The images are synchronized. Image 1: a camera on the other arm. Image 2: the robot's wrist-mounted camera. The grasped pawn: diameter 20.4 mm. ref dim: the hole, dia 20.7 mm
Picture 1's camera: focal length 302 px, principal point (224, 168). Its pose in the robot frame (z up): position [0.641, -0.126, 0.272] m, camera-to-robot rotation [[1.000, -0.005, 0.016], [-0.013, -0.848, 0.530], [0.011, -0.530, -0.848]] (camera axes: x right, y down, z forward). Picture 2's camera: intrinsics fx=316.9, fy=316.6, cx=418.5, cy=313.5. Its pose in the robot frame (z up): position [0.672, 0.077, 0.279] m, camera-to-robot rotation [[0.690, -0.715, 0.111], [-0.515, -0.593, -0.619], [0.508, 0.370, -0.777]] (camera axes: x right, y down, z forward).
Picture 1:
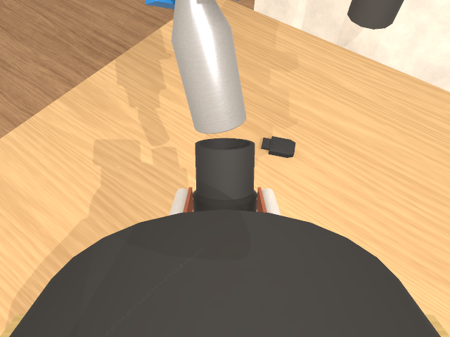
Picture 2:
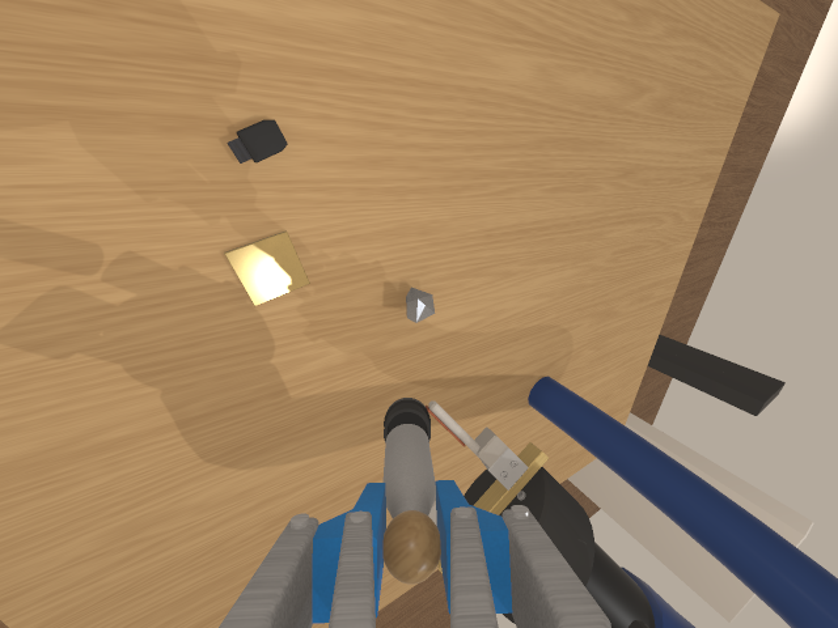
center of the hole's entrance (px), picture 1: (224, 143)
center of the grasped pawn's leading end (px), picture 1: (220, 122)
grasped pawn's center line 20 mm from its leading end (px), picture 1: (209, 70)
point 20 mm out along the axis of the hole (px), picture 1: (224, 91)
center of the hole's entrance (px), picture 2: (407, 433)
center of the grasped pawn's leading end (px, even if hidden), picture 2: (407, 442)
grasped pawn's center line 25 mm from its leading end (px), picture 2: (408, 479)
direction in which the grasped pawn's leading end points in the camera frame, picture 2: [-0.06, -0.19, 0.98]
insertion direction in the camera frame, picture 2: [-0.03, 0.12, 0.99]
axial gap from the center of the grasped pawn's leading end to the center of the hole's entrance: 8.4 mm
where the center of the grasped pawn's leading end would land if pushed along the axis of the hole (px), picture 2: (407, 438)
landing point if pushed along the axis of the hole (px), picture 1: (220, 144)
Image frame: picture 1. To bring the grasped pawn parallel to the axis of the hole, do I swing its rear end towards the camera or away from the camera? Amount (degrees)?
13.8° away
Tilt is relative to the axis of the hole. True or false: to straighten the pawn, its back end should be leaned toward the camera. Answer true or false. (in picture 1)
false
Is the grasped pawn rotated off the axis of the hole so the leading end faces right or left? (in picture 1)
right
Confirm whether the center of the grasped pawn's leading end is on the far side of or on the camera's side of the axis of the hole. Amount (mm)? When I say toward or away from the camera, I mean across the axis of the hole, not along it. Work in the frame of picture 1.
1.7 mm to the camera's side
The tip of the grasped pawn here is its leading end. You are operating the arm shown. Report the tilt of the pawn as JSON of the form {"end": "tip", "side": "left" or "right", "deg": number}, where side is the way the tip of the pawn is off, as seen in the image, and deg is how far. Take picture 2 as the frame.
{"end": "tip", "side": "left", "deg": 1.8}
